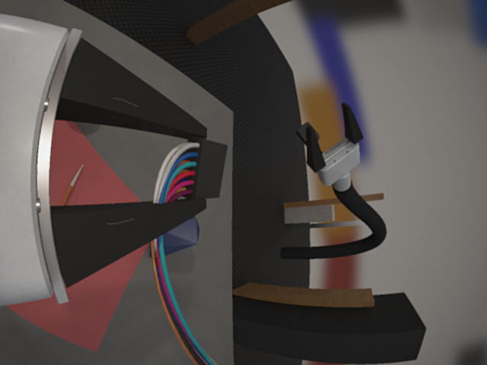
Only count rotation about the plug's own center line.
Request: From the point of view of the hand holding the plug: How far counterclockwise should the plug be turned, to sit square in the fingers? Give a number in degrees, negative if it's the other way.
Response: 11
